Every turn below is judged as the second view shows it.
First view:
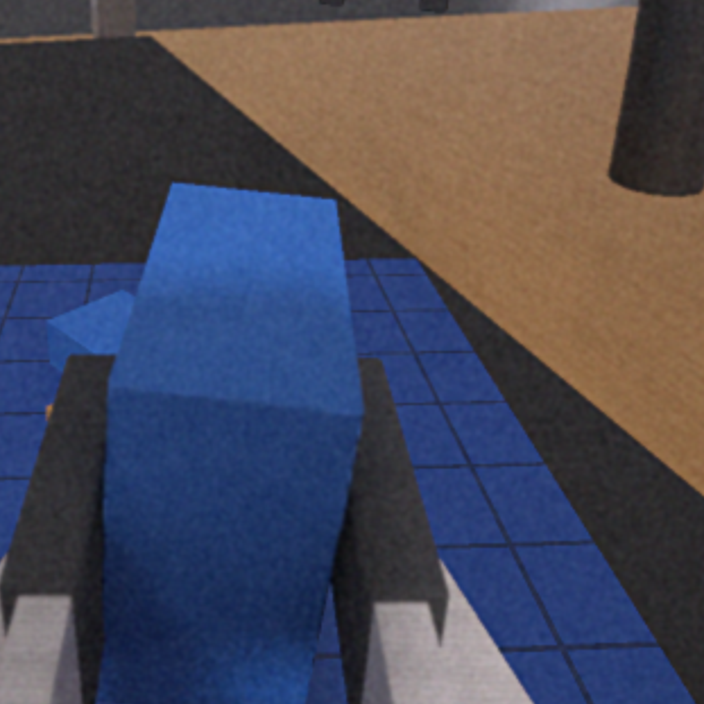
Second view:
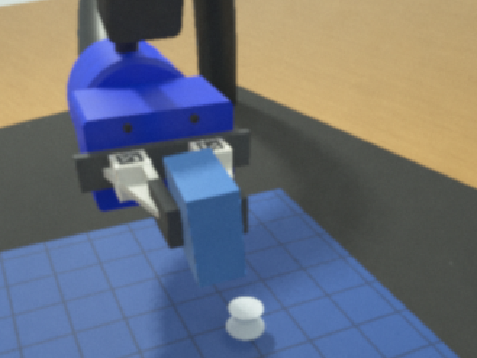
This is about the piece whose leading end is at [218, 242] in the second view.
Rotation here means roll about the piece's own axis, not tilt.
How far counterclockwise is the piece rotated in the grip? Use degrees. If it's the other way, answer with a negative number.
5
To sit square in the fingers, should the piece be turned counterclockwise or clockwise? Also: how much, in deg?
Clockwise, 5°
